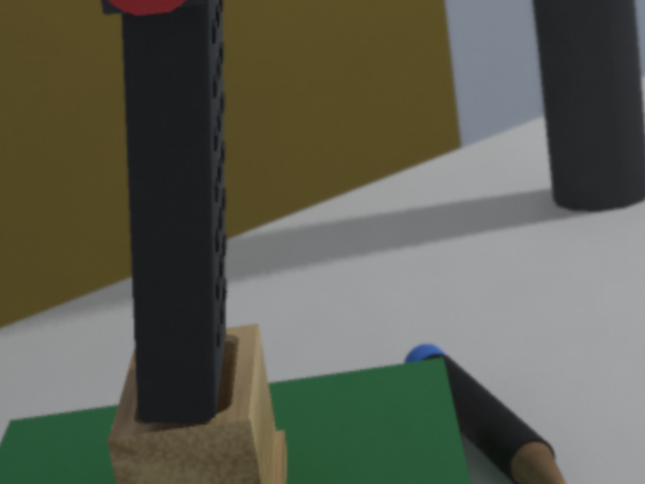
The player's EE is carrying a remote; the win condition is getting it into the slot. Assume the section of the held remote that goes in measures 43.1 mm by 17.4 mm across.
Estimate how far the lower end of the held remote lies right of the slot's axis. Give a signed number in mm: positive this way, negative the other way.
-1.1
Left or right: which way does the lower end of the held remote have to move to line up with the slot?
Right
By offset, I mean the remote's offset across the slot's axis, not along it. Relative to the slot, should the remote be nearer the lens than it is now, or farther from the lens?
Farther
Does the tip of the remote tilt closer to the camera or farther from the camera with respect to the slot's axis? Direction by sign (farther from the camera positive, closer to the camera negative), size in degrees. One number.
8
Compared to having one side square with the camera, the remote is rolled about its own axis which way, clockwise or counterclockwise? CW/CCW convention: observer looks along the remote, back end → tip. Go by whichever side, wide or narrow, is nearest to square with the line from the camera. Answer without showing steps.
Clockwise
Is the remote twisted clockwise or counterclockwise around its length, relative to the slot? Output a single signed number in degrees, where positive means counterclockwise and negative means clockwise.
-1
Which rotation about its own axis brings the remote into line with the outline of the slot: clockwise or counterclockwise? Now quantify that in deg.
1° counterclockwise
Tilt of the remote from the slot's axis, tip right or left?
Left
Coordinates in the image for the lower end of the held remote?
(184, 375)
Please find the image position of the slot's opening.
(189, 376)
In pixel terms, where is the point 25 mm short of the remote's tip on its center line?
(181, 281)
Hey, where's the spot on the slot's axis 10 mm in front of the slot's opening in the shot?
(182, 338)
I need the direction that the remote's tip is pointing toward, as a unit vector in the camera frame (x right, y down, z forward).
[-0.06, 0.92, 0.38]
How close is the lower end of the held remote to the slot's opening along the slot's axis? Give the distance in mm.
3.6 mm
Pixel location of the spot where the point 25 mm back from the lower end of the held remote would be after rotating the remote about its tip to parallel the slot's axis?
(166, 277)
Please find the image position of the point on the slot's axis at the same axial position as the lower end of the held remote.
(186, 363)
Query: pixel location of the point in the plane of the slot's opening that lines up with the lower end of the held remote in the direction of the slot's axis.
(186, 389)
